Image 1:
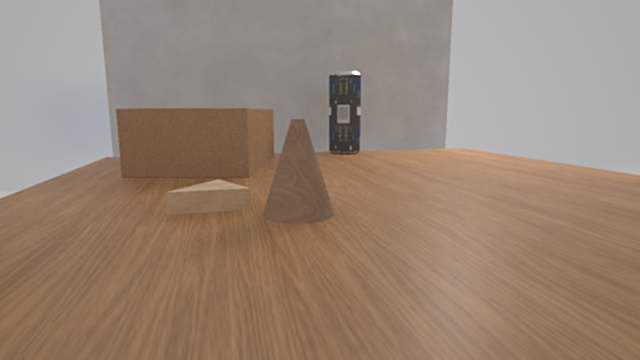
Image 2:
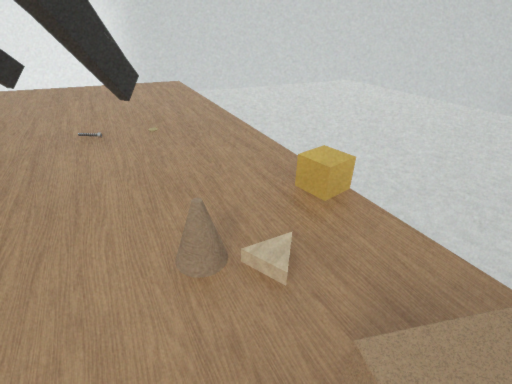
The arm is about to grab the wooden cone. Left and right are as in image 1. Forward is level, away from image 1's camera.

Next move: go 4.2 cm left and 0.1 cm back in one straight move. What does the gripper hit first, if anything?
Nothing
